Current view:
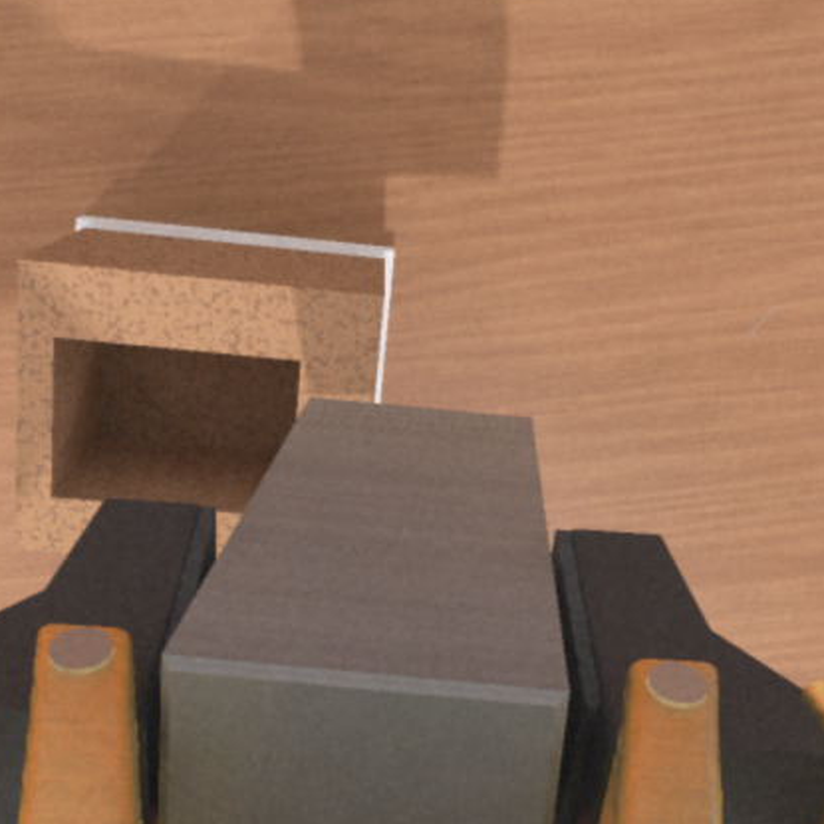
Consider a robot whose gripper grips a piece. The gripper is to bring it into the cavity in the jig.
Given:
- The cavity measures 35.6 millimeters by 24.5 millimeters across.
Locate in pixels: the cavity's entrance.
(174, 429)

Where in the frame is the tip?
(416, 471)

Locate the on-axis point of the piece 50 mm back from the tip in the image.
(386, 628)

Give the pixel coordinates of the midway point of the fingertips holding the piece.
(379, 610)

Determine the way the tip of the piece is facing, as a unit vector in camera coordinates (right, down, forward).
[0.03, -0.29, 0.96]

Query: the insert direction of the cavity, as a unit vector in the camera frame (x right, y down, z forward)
[-0.05, -0.29, 0.95]

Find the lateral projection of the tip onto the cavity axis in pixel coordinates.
(148, 472)

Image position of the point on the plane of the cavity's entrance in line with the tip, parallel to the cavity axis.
(413, 429)

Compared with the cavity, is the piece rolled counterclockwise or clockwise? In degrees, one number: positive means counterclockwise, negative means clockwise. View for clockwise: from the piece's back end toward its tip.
1
